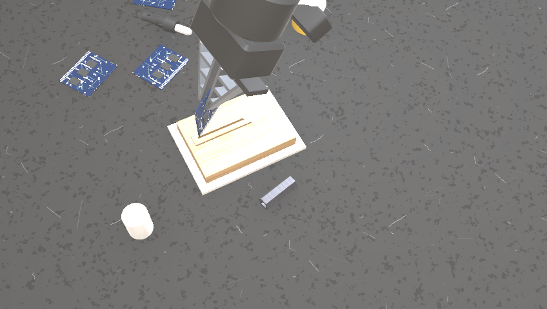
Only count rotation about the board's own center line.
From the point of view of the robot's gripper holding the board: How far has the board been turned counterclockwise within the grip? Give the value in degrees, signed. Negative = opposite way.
31

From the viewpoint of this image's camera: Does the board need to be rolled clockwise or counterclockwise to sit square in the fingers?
Clockwise

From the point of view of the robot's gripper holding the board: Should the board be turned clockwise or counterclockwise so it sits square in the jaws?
Clockwise

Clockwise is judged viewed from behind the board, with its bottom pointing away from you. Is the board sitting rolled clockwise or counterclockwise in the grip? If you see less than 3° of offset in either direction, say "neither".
Counterclockwise
